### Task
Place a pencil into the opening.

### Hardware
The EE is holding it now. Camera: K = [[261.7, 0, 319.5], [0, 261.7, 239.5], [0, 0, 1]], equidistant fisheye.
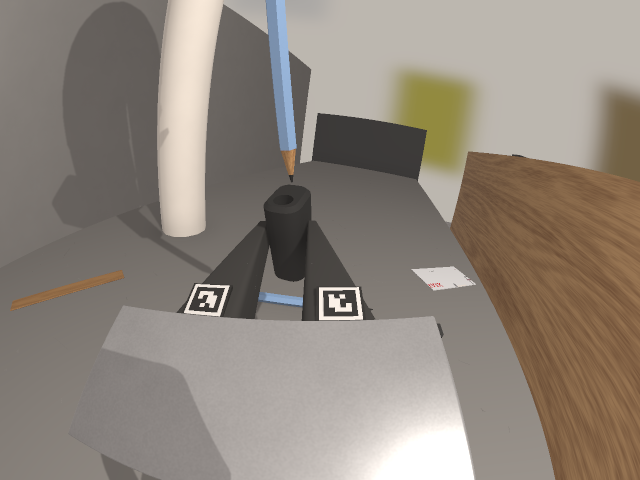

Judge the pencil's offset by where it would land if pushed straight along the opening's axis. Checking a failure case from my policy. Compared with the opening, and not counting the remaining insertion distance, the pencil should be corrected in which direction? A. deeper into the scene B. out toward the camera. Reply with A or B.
B
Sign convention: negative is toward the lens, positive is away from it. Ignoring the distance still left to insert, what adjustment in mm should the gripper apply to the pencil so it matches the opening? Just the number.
-16
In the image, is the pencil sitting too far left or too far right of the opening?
Right
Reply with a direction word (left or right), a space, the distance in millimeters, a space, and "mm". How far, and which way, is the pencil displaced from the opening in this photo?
right 5 mm
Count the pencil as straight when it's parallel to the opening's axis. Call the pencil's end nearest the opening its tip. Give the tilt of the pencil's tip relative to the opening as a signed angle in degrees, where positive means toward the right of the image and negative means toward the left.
+2°
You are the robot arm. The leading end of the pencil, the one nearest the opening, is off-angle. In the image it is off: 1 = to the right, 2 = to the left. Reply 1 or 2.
1
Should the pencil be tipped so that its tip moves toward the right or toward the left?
Its tip should move toward the left.
